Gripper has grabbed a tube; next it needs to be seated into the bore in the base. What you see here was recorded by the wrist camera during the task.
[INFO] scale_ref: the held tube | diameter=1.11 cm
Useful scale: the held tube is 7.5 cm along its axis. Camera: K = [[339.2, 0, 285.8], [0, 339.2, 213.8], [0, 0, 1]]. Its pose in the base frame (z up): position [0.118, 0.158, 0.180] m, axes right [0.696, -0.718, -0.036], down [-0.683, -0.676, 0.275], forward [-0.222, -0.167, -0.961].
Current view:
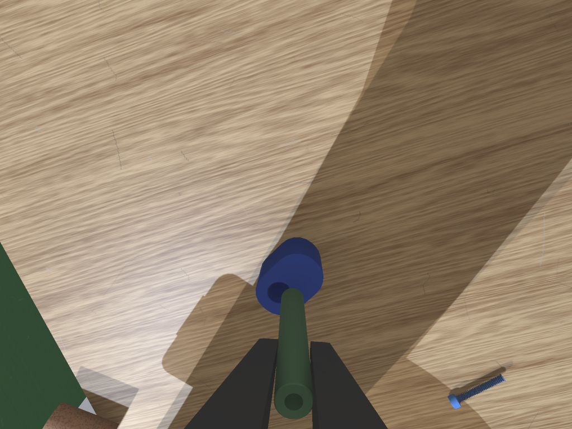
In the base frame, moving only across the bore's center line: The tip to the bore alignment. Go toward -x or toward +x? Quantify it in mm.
-x, 5.0 mm
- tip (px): [292, 298]
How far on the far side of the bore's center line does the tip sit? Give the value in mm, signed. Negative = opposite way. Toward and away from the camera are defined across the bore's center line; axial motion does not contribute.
-0.7
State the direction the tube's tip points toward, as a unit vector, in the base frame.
[-0.12, -0.08, -0.99]
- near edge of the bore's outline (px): [279, 282]
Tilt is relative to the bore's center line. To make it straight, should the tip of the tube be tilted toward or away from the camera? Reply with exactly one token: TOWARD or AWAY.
TOWARD
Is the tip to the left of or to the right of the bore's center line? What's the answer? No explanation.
right
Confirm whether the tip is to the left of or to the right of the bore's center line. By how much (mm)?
right, 6.9 mm
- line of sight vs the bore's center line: 29 degrees
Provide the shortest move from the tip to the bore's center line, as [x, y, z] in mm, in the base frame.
[-5.0, 4.8, 0.0]
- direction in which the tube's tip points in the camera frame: [0.01, -0.13, 0.99]
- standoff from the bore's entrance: 5.8 mm
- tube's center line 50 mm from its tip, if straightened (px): [289, 371]
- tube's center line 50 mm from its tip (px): [293, 353]
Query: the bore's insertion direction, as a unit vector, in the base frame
[0.00, 0.00, -1.00]
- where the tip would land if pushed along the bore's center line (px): [292, 292]
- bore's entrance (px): [279, 293]
